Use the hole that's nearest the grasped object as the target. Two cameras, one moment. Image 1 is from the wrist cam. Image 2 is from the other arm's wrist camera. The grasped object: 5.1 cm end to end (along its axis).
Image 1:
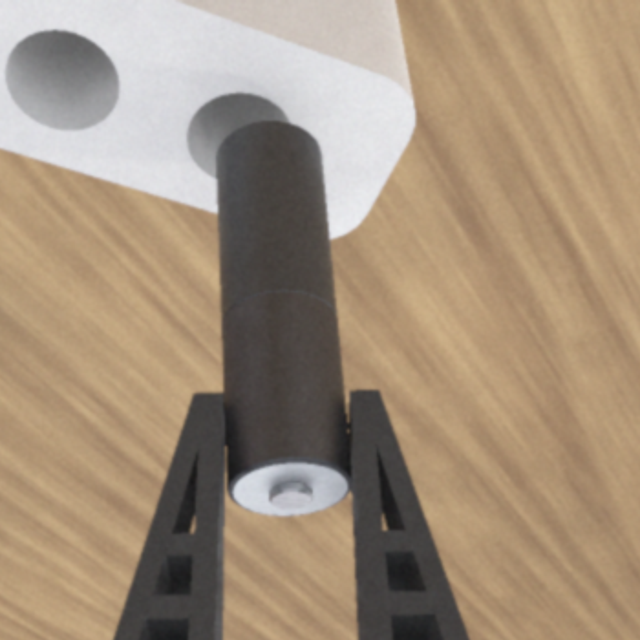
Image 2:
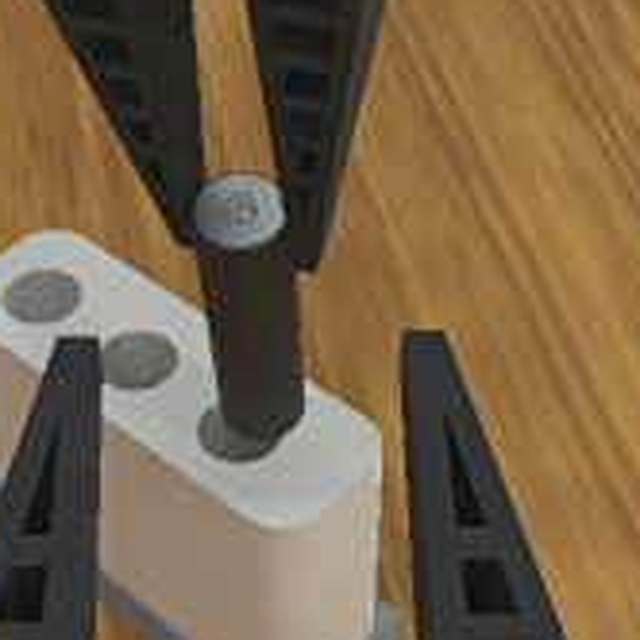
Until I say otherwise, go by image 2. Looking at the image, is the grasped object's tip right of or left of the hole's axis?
right
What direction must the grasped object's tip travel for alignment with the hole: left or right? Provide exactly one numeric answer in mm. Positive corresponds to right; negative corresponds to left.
-4.0
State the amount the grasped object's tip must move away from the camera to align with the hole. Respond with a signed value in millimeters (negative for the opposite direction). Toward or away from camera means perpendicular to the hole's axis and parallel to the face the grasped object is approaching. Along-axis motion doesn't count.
0.2
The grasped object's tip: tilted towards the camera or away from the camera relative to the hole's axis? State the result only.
away
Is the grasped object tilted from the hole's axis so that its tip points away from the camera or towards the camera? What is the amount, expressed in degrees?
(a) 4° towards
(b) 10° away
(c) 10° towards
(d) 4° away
b
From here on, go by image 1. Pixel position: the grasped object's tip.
(268, 158)
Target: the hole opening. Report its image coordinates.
(240, 140)
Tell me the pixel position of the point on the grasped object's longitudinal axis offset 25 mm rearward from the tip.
(278, 309)
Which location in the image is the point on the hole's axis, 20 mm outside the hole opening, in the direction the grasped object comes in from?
(241, 234)
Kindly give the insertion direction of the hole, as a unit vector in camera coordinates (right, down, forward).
[-0.03, -0.78, 0.63]
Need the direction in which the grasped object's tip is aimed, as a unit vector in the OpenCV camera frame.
[-0.06, -0.88, 0.47]
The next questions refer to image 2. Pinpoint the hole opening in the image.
(239, 429)
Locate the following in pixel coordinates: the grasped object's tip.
(263, 405)
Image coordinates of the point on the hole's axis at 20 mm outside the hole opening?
(235, 345)
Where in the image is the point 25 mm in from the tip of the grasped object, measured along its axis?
(252, 316)
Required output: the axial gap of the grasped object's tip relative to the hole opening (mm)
6.0
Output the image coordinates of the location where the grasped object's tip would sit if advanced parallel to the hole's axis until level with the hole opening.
(263, 429)
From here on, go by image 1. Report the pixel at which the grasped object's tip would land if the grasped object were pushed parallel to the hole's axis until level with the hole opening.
(268, 131)
